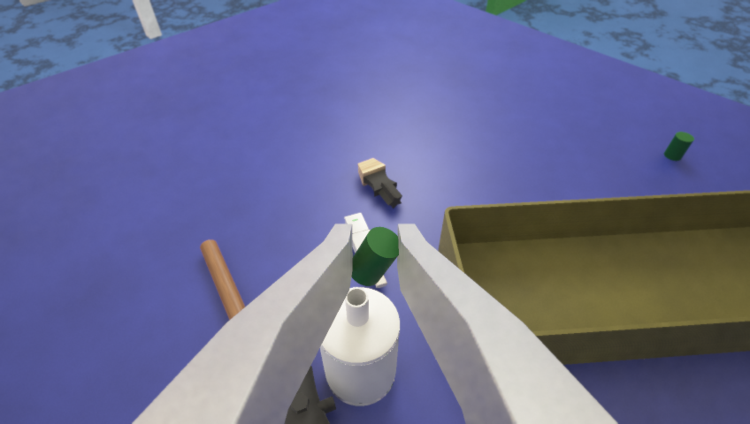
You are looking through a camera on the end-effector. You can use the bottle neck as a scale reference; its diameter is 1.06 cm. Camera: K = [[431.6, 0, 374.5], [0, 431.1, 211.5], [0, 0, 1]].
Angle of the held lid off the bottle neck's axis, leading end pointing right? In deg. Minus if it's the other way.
-22

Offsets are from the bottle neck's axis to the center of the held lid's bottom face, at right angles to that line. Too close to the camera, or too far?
Too close.

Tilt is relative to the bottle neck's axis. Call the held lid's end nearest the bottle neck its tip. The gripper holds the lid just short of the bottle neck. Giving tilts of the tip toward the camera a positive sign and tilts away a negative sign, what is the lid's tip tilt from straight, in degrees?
-3°

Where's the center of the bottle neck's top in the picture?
[356, 297]

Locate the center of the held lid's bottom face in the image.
[364, 271]

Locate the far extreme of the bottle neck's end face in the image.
[356, 287]

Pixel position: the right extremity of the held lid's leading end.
[380, 273]

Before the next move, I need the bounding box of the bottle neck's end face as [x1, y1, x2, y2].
[344, 287, 368, 307]

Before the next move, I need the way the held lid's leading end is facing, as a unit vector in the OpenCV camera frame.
[-0.38, 0.62, 0.69]

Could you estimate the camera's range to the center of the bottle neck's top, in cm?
19.7 cm

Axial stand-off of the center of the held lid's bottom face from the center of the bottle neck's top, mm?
21 mm

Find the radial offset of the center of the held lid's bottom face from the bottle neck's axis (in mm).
4 mm
